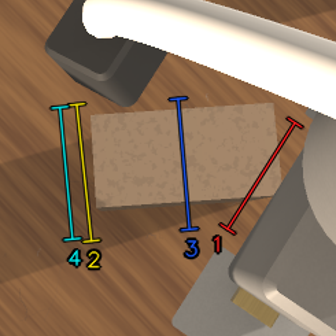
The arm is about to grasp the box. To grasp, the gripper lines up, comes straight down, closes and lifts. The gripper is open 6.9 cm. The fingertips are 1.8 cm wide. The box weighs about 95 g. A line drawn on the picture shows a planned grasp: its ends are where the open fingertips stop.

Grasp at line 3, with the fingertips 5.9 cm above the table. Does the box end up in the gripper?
Yes.
